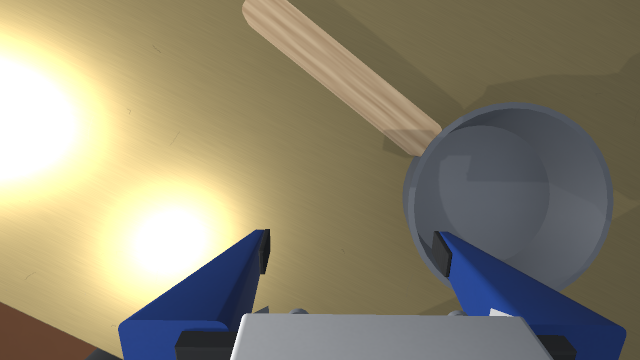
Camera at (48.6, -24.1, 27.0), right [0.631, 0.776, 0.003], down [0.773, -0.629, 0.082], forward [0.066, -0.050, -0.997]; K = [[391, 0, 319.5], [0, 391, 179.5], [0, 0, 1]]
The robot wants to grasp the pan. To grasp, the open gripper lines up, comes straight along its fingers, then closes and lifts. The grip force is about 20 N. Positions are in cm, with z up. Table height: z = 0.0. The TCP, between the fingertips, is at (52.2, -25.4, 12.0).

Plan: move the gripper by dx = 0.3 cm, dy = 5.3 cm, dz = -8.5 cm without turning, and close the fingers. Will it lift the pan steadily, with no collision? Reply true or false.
false

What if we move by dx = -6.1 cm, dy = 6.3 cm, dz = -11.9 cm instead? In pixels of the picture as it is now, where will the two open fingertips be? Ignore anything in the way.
(306, 71) and (400, 72)

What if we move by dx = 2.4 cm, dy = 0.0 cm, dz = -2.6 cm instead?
(311, 266) and (448, 268)
